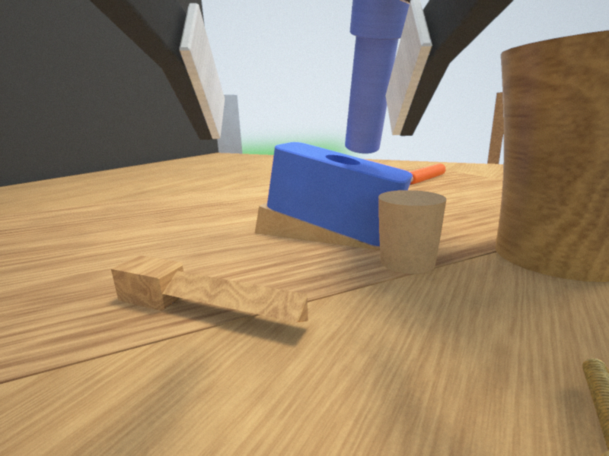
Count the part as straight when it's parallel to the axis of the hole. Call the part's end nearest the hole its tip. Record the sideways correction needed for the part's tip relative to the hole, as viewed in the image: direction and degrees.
Left, 6°

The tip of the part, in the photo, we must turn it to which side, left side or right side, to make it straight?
left

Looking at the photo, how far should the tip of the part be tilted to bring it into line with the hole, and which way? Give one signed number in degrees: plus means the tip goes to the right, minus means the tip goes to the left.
-6°

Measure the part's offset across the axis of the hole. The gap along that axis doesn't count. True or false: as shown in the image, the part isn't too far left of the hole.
True

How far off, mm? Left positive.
-10 mm

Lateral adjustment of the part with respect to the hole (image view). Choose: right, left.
Left

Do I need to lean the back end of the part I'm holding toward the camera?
No.

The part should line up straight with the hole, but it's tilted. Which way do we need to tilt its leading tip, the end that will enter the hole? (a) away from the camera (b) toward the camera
b
